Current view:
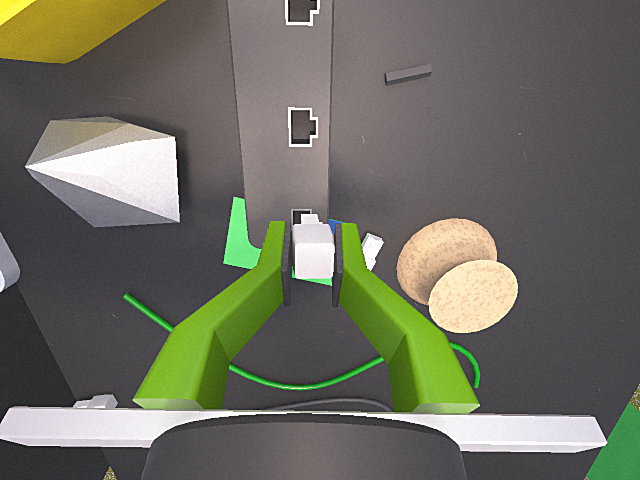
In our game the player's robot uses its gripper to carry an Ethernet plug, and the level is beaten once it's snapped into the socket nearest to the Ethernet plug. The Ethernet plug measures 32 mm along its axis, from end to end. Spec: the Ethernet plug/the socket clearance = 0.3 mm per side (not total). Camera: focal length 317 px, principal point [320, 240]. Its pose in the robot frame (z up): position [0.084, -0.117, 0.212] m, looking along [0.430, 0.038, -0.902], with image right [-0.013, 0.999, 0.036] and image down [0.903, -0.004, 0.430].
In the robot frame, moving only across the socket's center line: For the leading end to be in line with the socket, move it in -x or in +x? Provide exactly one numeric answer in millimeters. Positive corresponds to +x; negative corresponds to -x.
-0.1
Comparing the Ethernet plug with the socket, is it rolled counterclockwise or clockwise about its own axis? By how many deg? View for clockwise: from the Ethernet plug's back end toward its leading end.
clockwise, 1 deg
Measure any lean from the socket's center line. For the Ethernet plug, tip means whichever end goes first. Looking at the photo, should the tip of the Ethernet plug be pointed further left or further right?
It should be pointed further right.
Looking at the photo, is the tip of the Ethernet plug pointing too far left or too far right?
It's pointing too far left.
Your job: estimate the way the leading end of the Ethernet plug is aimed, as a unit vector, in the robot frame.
[0.05, -0.05, -1.00]
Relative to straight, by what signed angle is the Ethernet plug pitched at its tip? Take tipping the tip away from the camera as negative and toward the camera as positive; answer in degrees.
-3°
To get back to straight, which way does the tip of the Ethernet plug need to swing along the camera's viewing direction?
Toward the camera
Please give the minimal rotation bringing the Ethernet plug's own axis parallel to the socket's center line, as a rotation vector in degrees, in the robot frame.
[3, 3, 0]
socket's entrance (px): [301, 224]
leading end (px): [308, 227]
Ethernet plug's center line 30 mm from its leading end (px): [313, 258]
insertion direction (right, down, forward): [-0.04, -0.43, 0.90]
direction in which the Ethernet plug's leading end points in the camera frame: [-0.09, -0.38, 0.92]
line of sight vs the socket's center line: 23 deg
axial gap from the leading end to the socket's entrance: 3.1 mm
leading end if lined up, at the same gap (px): [301, 226]
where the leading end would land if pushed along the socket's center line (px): [308, 224]
